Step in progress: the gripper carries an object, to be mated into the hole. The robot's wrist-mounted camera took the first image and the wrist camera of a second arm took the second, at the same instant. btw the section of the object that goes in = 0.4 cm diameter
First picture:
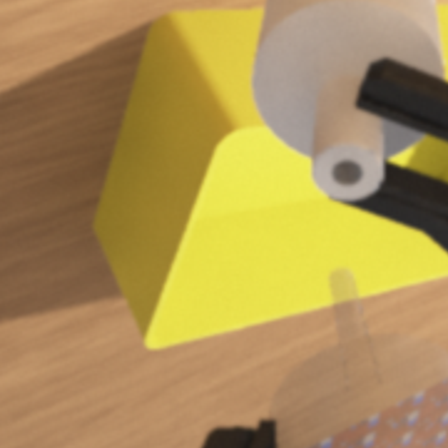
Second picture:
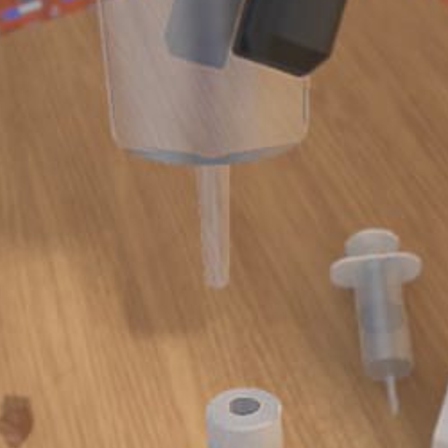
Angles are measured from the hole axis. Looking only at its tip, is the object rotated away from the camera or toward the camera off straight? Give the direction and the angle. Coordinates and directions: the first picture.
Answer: Toward the camera, 2°
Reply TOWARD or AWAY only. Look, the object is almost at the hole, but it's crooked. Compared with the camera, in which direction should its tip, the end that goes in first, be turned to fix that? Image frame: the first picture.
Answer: AWAY
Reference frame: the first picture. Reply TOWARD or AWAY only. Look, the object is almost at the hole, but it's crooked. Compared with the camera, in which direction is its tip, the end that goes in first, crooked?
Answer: TOWARD
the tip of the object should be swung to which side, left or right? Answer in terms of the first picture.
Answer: right
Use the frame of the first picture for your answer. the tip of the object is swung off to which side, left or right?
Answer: left
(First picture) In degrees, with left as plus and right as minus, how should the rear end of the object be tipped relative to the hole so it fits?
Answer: +10°
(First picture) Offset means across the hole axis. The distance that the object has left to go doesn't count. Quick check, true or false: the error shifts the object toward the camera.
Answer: False
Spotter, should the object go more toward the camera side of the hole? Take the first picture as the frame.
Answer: Yes
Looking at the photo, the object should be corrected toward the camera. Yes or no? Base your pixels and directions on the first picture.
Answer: Yes
